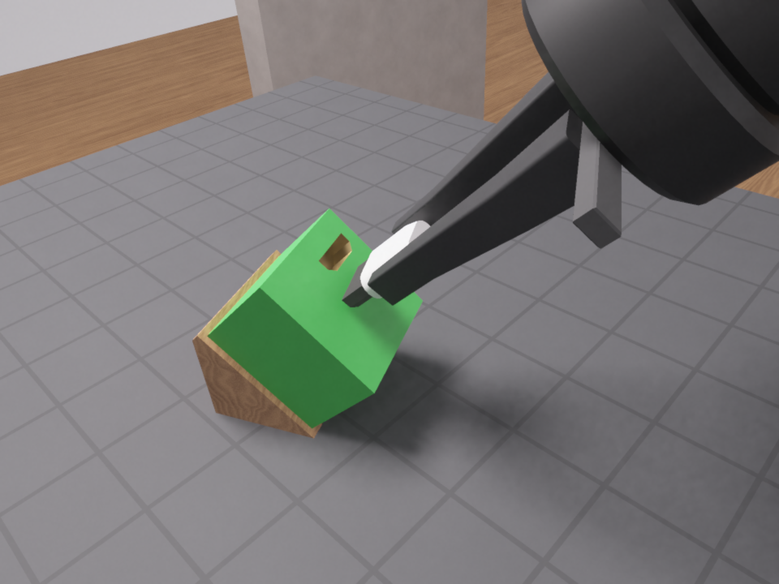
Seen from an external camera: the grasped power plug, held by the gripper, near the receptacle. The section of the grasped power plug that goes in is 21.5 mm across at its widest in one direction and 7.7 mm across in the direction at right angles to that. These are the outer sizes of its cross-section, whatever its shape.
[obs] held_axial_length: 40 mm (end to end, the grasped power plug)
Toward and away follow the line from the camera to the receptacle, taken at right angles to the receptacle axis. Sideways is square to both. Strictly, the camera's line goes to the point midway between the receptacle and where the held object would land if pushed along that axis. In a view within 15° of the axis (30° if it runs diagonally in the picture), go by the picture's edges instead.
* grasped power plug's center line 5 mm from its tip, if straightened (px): [363, 283]
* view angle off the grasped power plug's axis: 49.0°
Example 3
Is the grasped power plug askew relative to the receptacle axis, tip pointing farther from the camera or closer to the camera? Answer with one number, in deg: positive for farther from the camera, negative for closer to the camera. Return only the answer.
-0.8
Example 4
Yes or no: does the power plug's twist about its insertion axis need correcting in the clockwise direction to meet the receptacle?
Yes
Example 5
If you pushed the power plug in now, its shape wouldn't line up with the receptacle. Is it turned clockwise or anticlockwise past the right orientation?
It's turned anticlockwise past it.
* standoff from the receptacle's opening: 1 mm
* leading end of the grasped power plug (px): [356, 289]
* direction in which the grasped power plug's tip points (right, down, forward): [-0.65, 0.44, 0.63]
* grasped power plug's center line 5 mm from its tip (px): [364, 283]
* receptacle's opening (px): [337, 253]
